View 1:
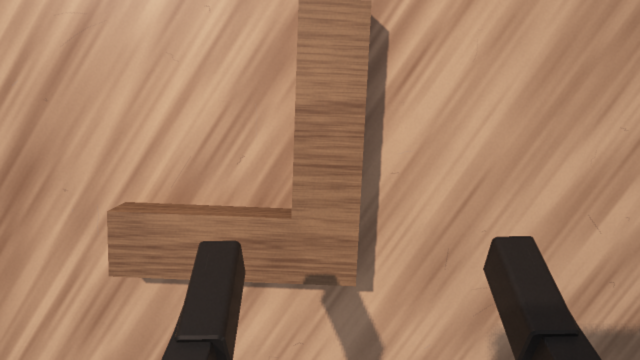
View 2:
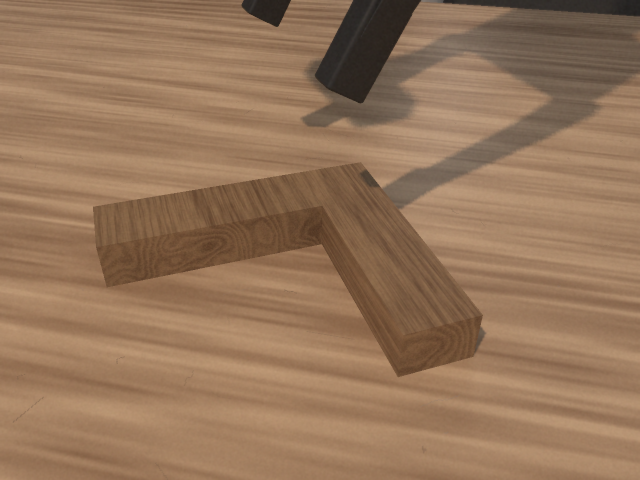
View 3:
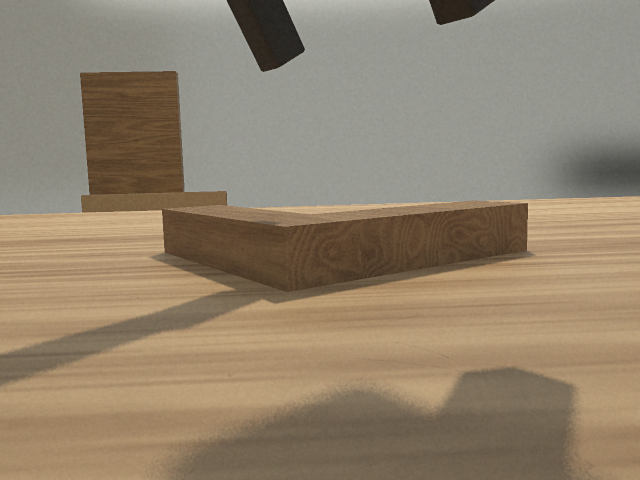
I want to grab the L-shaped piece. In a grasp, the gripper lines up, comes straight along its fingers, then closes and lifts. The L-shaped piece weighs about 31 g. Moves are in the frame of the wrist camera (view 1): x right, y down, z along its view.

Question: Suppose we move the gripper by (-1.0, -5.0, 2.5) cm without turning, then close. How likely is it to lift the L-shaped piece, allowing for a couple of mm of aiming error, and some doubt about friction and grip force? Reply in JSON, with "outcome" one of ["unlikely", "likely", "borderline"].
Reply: {"outcome": "unlikely"}
